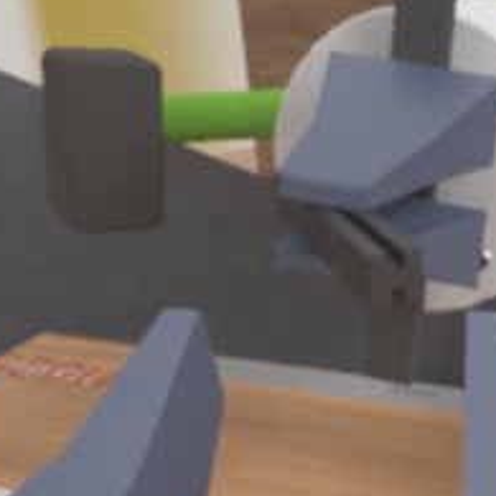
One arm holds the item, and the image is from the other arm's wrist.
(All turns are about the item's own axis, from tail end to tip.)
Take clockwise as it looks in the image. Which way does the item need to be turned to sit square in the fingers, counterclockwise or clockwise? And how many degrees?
8° clockwise
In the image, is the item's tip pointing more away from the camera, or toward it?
toward
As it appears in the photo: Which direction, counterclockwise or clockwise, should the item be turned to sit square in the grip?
clockwise
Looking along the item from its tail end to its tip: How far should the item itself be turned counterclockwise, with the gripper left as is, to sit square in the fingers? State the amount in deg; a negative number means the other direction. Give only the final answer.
8
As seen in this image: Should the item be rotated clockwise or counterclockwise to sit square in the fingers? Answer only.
clockwise
